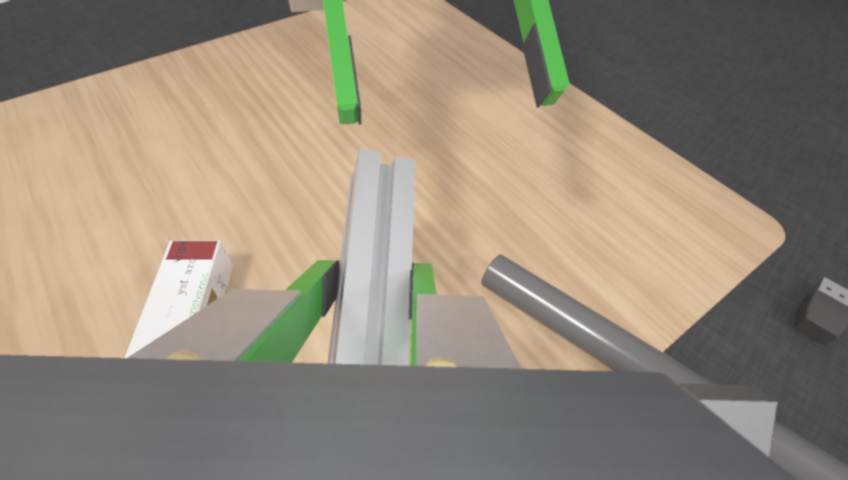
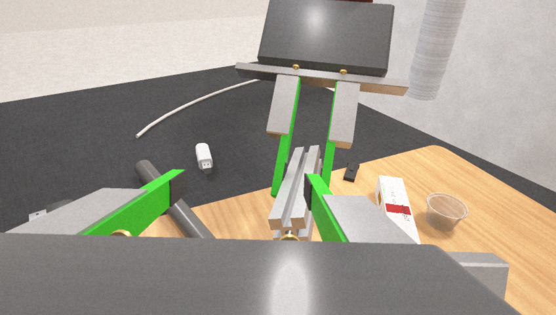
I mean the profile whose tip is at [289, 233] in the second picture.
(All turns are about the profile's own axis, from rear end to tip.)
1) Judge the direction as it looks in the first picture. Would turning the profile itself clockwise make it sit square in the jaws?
No
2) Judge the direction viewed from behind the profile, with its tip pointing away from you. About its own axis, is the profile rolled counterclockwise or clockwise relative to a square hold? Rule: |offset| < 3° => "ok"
Clockwise
